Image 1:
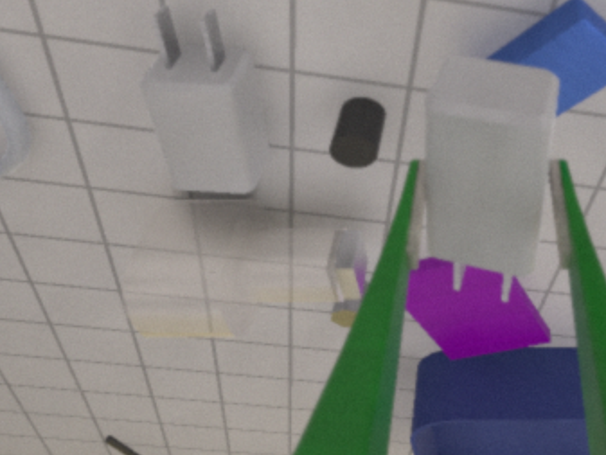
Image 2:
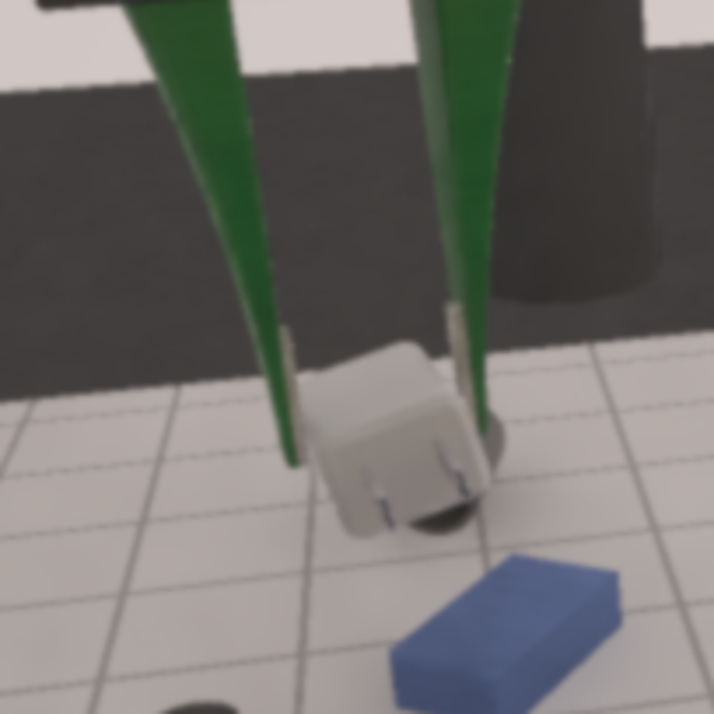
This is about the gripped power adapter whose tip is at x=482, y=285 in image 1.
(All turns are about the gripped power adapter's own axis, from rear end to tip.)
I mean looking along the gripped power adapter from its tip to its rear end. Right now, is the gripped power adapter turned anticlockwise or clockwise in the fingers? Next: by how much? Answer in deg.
Anticlockwise, 12.3 deg

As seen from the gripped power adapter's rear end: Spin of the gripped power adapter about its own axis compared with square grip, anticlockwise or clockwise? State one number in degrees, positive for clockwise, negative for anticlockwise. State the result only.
12.3
